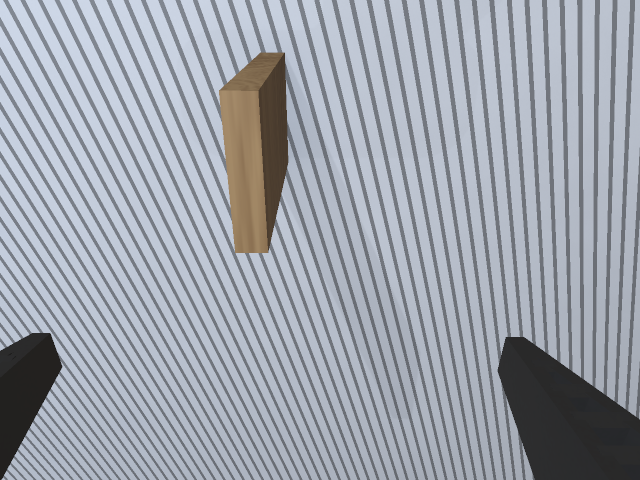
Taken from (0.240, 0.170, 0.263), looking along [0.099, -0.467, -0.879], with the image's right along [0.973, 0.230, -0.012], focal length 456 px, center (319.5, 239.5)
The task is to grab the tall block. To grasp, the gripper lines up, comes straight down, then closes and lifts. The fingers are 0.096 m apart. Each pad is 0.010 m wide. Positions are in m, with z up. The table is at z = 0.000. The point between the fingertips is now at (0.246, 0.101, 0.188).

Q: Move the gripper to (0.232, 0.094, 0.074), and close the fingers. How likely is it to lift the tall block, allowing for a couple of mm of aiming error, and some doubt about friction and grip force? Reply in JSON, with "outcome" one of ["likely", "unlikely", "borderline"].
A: {"outcome": "likely"}

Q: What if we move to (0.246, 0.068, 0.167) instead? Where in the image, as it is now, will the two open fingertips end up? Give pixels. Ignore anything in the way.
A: (98, 385) and (429, 388)

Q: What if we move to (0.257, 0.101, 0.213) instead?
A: (45, 466) and (614, 472)

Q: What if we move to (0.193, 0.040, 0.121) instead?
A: (11, 323) and (253, 325)
